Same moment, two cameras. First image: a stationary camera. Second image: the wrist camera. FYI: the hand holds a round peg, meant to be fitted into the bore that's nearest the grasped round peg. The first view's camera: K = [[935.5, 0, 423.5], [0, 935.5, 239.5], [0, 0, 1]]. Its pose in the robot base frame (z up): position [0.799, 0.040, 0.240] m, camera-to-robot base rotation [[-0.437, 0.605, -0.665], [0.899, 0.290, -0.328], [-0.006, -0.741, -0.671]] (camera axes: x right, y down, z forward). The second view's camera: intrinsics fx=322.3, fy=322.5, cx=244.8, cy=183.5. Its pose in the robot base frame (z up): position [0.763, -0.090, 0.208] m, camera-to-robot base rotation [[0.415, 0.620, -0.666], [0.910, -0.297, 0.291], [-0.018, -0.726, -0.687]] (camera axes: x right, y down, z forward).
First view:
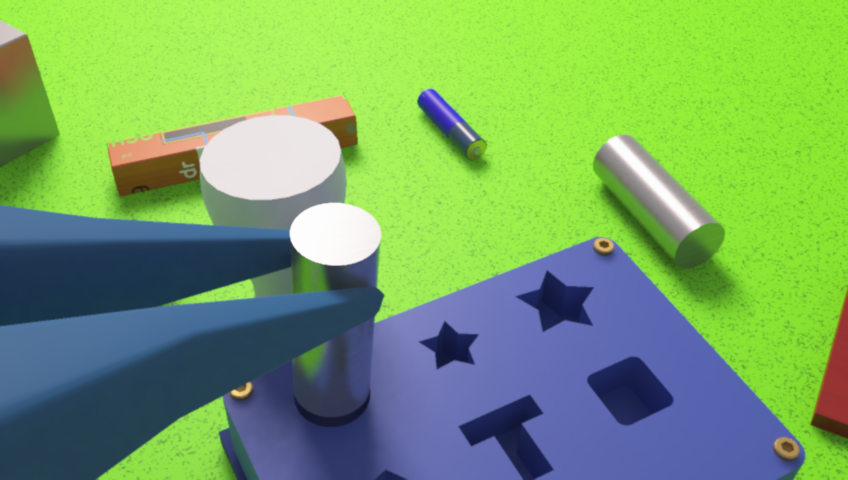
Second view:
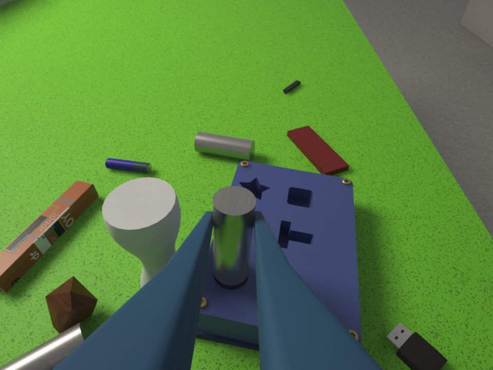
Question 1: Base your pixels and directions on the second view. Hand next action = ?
Tilt the round peg's tail end 4 degrees towards the camera, pivoting on its tip. Then slide it straight in.
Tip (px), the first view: [331, 385]
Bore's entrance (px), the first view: [332, 394]
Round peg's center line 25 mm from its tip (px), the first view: [333, 325]
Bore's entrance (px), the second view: [231, 273]
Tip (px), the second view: [231, 270]
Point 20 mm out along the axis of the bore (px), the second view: [232, 255]
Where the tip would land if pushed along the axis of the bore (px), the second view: [231, 273]
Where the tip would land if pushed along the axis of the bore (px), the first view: [332, 394]
